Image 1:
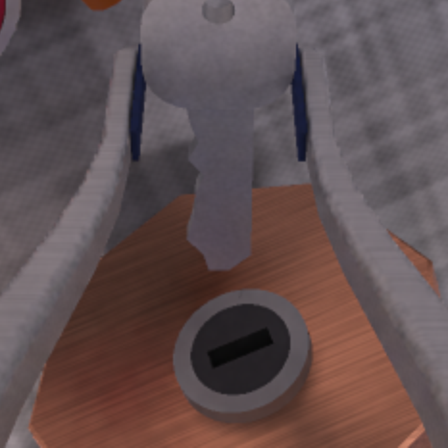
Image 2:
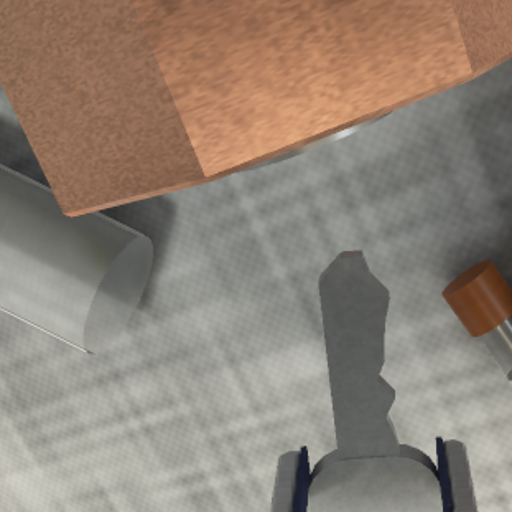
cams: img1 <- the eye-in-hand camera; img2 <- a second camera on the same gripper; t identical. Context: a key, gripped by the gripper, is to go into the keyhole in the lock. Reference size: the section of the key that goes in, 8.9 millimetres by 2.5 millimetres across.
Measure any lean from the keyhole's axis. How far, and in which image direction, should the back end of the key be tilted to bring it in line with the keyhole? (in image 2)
14° to the right

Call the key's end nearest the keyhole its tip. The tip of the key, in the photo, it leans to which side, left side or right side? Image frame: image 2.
right

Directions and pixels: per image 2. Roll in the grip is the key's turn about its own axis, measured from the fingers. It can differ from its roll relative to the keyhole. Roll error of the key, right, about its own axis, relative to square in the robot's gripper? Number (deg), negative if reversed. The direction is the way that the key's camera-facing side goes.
0

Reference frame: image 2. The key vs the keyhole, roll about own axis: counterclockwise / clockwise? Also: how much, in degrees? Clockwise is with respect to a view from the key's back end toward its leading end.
clockwise, 15°

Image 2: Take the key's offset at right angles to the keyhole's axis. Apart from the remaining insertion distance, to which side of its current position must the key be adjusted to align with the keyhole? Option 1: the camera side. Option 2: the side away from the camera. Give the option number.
1

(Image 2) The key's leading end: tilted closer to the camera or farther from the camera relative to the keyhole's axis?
closer

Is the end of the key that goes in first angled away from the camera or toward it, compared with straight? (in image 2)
toward
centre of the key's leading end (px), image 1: x=218, y=263
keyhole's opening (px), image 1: x=240, y=347
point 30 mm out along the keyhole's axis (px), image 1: x=183, y=210
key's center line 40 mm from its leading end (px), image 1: x=218, y=28
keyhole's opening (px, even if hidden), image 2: x=312, y=138
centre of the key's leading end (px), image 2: x=351, y=254
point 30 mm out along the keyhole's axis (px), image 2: x=396, y=367
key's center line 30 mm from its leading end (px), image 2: x=371, y=459
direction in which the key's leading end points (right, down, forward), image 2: [-0.10, -0.88, -0.46]
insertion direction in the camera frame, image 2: [-0.35, -0.87, -0.36]
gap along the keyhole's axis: 15.0 mm
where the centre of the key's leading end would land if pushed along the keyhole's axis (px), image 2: x=308, y=137
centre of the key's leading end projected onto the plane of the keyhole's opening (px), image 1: x=244, y=328
